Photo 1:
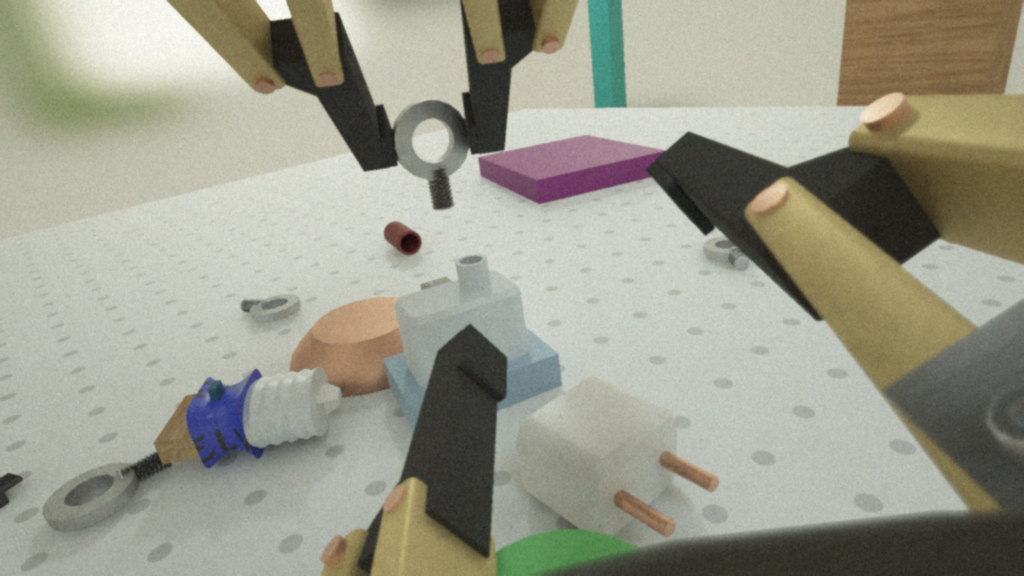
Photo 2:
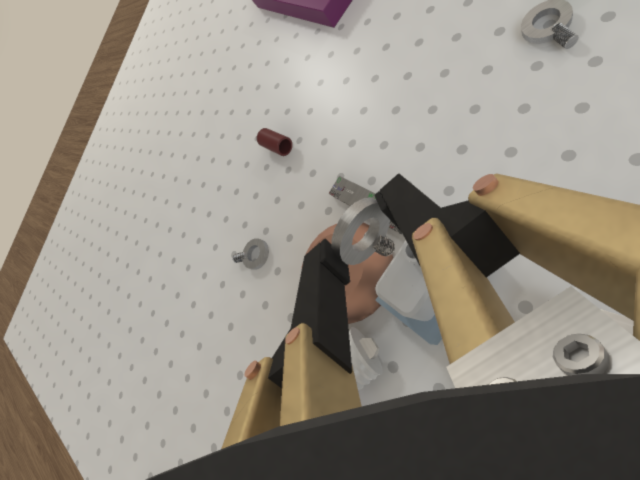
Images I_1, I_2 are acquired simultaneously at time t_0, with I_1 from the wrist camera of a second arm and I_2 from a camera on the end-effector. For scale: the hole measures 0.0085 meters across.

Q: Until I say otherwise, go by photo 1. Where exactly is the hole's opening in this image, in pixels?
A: (470, 260)

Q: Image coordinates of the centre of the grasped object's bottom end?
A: (443, 207)

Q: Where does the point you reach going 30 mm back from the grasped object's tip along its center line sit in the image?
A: (427, 118)

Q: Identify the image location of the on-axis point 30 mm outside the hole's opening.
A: (456, 178)

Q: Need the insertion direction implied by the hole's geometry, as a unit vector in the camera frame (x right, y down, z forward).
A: [0.13, 0.91, 0.40]

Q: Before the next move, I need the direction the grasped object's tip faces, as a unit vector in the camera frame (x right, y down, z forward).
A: [0.13, 0.91, 0.40]

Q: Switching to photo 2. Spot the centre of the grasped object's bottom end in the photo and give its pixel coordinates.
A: (386, 247)

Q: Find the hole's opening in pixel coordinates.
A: (414, 249)

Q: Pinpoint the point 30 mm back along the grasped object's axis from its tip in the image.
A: (352, 226)

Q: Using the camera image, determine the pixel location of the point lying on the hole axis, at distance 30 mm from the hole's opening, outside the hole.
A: (388, 231)

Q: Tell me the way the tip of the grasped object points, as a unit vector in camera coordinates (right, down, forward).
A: [0.54, 0.27, 0.80]

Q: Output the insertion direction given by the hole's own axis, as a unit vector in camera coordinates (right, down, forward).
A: [0.54, 0.27, 0.80]

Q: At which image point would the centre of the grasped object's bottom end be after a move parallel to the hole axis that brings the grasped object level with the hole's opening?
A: (404, 258)

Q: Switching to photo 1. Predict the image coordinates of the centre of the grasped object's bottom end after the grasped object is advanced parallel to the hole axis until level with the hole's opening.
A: (453, 263)

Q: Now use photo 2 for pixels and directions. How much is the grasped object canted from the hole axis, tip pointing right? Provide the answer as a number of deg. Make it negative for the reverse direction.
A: 0.0

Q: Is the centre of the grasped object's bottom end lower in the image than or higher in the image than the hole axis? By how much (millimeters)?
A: lower, 3.6 mm

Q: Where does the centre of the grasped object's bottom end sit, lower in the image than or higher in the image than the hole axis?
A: lower

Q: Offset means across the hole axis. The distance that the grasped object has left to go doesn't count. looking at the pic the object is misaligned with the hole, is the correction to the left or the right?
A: to the right

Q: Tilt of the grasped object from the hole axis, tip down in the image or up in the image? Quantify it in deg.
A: 0.0°
